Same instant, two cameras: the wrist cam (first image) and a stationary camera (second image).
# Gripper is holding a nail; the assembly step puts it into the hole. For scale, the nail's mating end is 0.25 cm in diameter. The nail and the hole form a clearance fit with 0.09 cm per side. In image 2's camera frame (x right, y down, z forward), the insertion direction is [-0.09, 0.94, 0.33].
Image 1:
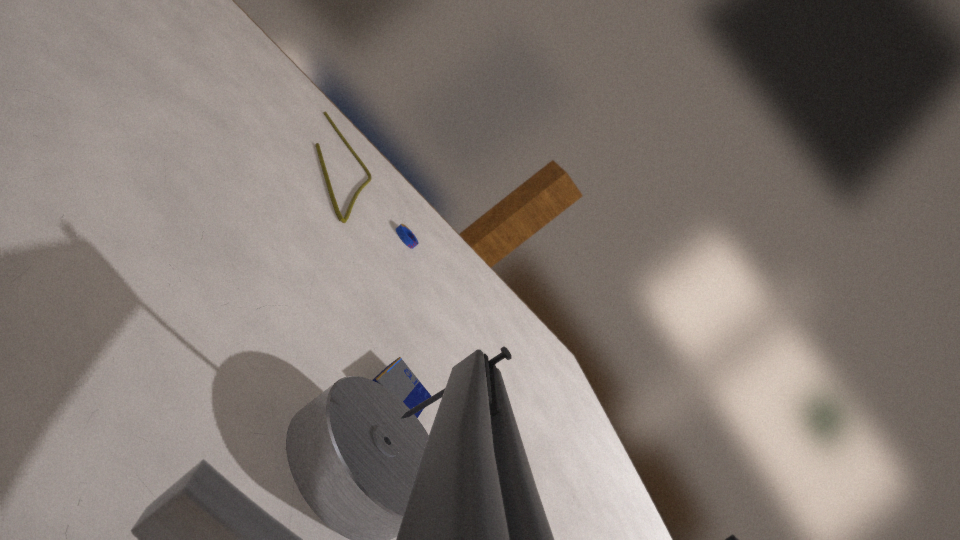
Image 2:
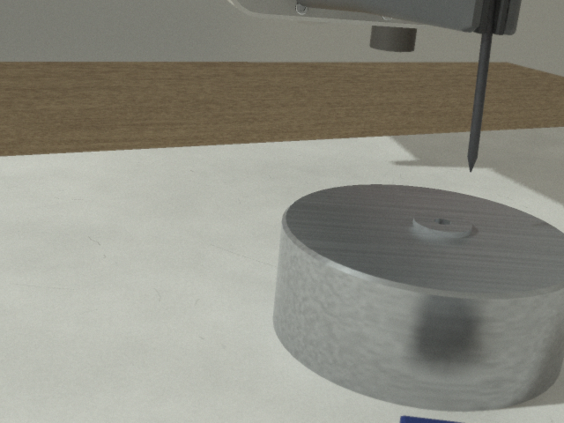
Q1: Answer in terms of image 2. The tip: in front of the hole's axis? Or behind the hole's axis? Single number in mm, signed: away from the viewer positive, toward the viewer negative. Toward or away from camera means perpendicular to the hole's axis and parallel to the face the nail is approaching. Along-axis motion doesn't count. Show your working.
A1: Image 2: tip at (470, 172), hole at (442, 221)
Image 1: tip at (401, 418), hole at (387, 440)
Let g be the gap along the axis, d the offset away from image 2's camera, and s the offset to the right in image 2
s ≈ 4.6 mm
In image 2 it looks 13.1 mm out along the axis: 0.95 g + 0.32 d = 13.1
In image 1 it looks 10.1 mm out along the axis: 0.85 g - 0.52 d - 0.01 s = 10.1
Solving: g = 13.1 mm, d = 2.0 mm
=> +2.0

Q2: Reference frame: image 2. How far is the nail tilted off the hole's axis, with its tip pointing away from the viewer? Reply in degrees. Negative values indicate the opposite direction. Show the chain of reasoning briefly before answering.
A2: If it were straight, the nail would be seen about 75° from end-on
It's seen about 80° from end-on
Its back end leans 80 - 75 = 5° away from the viewer, so its tip points toward the viewer
=> -5

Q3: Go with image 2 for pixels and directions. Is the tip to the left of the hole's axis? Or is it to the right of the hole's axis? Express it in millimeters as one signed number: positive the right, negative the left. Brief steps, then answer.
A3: Tip at (470, 172), hole at (442, 221)
Gap along the axis ≈ 13.1 mm
Pushed straight in, it lands at (461, 222)
Its miss has a component of 18.9 px to the right
Scale that way ≈ 4.1 px/mm
Offset = 18.9 / 4.1 = 4.6 mm
=> +4.6

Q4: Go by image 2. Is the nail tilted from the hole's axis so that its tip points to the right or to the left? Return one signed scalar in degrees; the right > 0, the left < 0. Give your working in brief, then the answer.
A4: Tip at (470, 172)
30 mm back along its center line: (485, 47)
If it were straight, that would be at (492, 48)
The difference has a component of 6.4 px to the left
At about 4.39 px/mm, that's 6.4 / 4.39 = 1.5 mm
Its back end leans asin(1.5 / 30) = 3° that way, so its tip points to the right
=> +3
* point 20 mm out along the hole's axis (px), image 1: (421, 418)
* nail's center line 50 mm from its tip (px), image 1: (497, 358)
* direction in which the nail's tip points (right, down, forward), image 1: [-0.78, 0.57, 0.27]
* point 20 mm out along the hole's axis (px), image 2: (455, 144)
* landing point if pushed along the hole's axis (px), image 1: (379, 433)

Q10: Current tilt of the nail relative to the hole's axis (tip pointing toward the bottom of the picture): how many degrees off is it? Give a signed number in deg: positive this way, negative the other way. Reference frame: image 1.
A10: -3

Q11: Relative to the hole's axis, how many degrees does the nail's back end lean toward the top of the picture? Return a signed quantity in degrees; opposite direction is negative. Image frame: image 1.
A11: -3
